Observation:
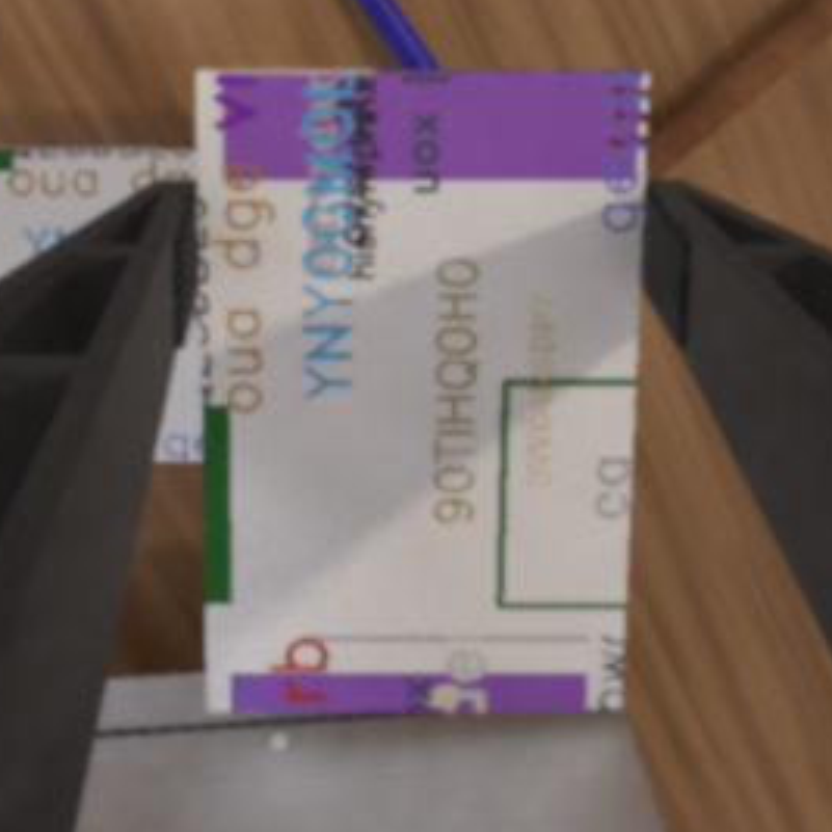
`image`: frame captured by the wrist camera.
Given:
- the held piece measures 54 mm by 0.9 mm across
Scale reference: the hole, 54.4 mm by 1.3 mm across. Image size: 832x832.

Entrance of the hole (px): (278, 718)
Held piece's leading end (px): (413, 710)
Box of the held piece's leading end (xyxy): [218, 708, 610, 712]
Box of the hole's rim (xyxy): [79, 701, 475, 736]
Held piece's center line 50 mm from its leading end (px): (418, 353)
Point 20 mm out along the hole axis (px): (270, 588)
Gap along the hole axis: 2 mm
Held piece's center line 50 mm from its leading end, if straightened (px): (403, 365)
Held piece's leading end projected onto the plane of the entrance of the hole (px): (414, 724)

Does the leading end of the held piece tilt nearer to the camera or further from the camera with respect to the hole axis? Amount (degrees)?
Nearer, 3 degrees

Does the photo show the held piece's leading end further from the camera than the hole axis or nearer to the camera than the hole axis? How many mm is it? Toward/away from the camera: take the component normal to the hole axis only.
Nearer, 2 mm

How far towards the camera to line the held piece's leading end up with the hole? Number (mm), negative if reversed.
-2

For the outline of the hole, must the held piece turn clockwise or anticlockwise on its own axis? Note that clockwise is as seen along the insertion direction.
Anticlockwise

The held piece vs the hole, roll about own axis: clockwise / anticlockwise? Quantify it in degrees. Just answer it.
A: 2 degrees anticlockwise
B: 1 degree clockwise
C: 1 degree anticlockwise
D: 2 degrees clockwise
D
